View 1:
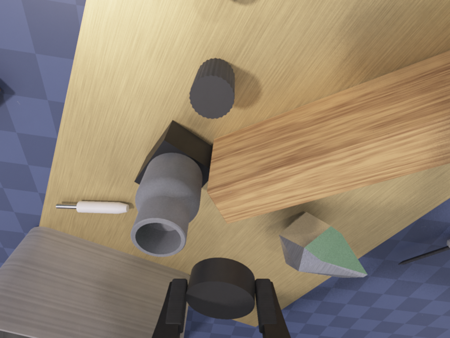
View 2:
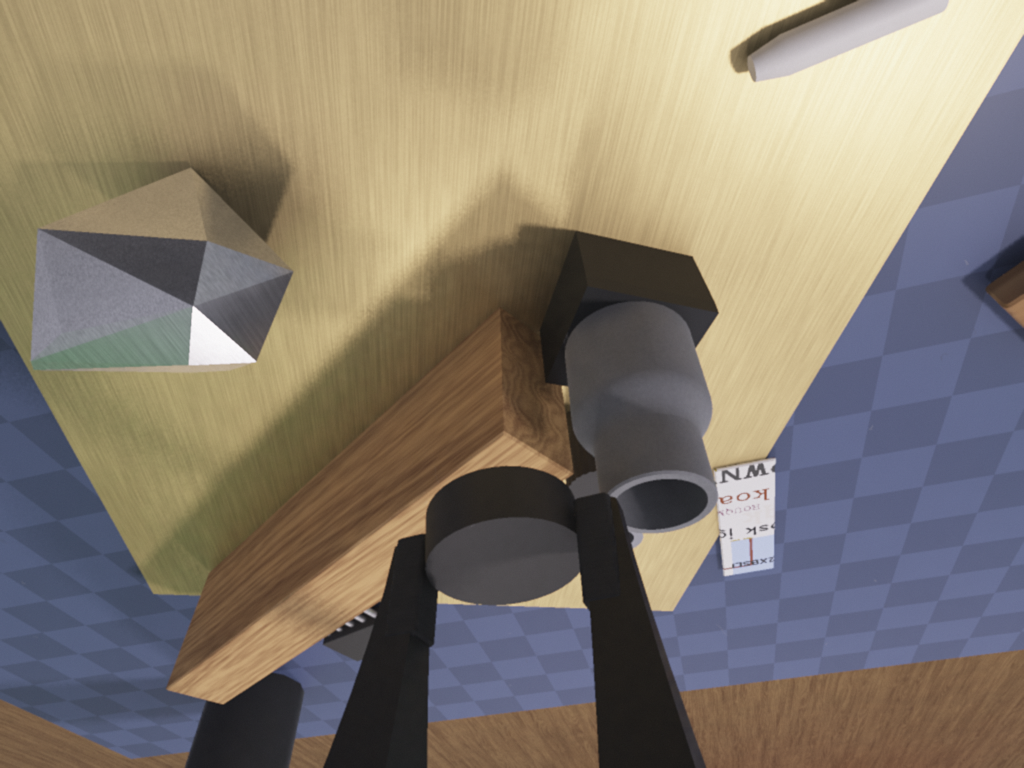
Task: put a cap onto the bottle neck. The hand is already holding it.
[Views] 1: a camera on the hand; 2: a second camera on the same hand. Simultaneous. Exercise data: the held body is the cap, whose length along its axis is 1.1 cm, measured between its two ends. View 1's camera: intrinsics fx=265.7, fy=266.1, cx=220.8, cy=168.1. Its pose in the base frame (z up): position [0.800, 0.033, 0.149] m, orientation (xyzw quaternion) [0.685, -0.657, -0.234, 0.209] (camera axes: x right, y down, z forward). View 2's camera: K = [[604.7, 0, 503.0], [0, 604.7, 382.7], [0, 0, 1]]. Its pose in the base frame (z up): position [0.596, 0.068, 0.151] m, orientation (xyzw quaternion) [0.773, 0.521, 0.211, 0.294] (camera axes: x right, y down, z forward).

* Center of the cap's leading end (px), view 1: (222, 277)
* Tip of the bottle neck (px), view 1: (158, 239)
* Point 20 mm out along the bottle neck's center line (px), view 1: (147, 280)
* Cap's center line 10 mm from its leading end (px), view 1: (220, 298)
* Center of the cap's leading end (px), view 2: (501, 513)
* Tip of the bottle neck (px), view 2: (659, 505)
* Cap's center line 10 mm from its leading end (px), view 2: (506, 558)
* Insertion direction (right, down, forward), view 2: [0.00, -0.73, 0.69]
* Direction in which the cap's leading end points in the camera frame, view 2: [-0.09, -0.67, 0.74]
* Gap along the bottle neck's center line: 5.6 mm
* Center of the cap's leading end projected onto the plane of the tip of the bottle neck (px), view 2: (501, 489)
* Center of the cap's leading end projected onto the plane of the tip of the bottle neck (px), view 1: (222, 266)
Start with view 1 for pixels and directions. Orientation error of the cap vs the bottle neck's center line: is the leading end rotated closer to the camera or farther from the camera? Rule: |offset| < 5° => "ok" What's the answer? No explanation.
ok
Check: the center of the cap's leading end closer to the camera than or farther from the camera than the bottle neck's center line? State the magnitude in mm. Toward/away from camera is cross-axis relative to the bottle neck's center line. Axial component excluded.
Farther, 14.9 mm
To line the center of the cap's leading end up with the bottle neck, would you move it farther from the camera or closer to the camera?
Closer
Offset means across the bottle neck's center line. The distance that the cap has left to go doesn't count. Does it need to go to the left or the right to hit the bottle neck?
left
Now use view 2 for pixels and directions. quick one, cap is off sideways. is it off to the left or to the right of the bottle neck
to the left
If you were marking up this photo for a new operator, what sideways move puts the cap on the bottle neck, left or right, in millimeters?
Right, 31.9 mm
